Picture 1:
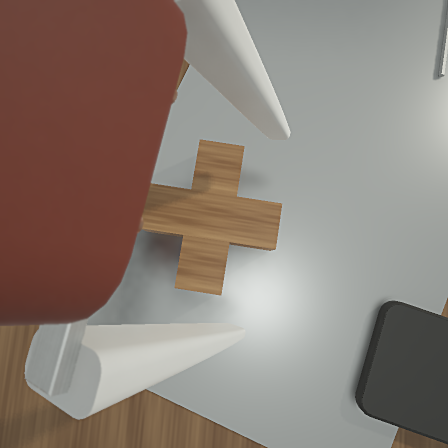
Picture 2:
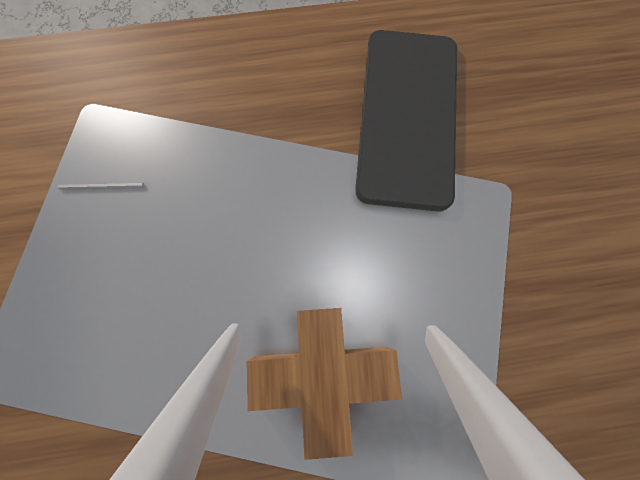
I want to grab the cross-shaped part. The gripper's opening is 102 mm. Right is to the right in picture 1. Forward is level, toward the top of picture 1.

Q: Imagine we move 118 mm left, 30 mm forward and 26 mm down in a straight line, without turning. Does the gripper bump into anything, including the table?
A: No.
